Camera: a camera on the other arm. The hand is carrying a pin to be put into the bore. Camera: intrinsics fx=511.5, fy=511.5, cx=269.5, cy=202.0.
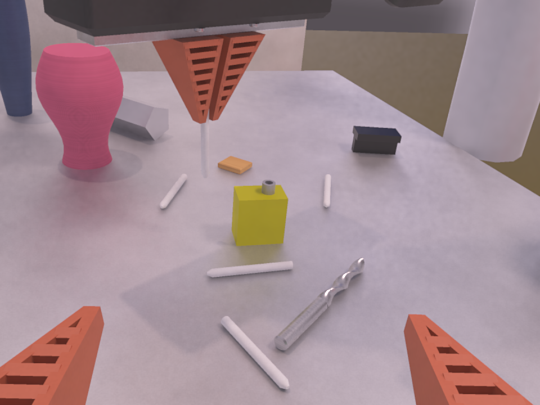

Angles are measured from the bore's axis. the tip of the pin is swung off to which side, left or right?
right

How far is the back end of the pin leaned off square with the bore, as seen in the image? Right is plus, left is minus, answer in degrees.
-2°

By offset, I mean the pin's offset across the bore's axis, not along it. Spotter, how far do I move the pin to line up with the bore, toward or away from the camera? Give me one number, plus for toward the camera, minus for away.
-3.7 mm

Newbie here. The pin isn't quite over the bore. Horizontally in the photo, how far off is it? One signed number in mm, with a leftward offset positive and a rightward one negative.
+36.1 mm
